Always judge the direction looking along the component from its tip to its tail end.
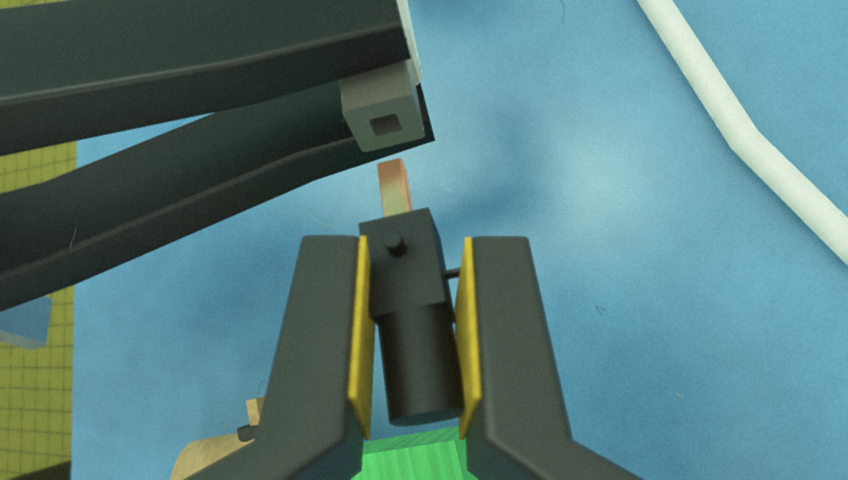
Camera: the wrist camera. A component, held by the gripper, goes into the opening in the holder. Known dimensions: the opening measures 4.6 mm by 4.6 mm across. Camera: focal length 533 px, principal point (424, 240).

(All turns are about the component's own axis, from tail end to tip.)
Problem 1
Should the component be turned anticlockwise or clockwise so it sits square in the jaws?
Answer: anticlockwise
